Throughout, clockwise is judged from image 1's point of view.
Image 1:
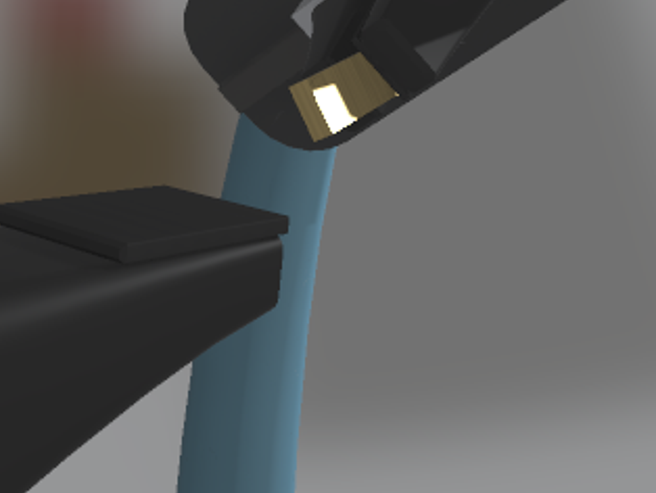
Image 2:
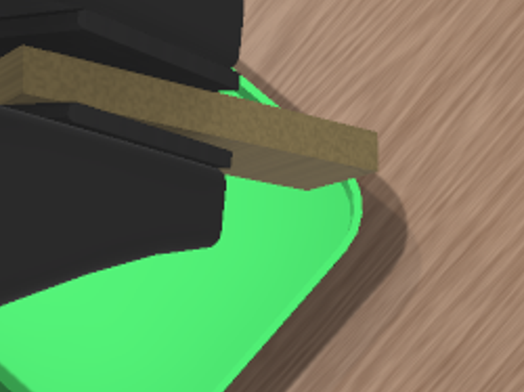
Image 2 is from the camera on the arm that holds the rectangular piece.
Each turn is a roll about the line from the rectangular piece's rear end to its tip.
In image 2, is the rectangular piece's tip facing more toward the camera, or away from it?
Away
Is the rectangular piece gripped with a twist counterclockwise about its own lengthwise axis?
No
